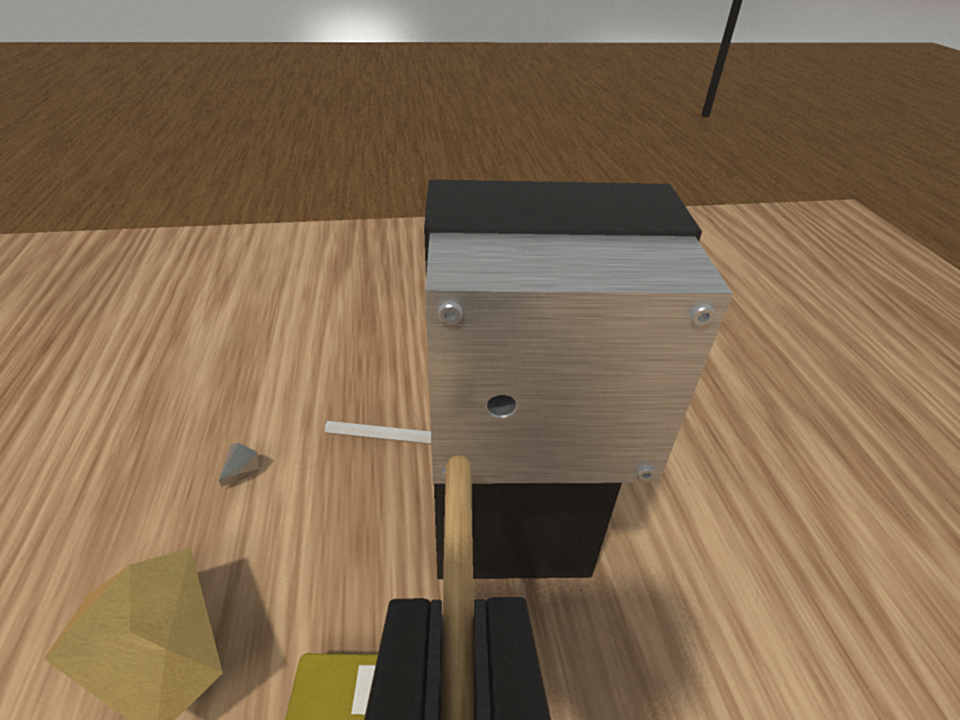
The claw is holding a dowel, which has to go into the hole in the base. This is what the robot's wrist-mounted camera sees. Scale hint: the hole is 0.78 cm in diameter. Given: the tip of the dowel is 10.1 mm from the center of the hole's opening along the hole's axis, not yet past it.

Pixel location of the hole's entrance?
[501, 406]
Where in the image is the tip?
[458, 458]
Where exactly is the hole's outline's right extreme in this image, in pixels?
[516, 405]
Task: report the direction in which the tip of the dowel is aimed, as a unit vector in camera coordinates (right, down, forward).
[-0.03, -0.67, 0.74]
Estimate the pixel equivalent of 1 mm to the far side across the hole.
2.7
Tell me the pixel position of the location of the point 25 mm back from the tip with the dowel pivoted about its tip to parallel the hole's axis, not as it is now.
[458, 545]
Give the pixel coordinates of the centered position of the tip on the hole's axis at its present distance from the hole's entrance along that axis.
[504, 435]
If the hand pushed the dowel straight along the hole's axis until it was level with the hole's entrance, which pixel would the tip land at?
[458, 428]
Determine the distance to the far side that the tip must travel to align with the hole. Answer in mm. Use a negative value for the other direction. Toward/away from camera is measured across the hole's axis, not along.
-8.0
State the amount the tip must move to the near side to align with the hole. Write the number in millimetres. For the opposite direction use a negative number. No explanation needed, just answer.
8.0
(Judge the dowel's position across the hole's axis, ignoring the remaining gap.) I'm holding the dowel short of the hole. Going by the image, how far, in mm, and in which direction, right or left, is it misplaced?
11.8 mm, left
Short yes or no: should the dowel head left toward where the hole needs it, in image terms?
No
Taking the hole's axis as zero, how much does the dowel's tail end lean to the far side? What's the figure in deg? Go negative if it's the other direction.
1
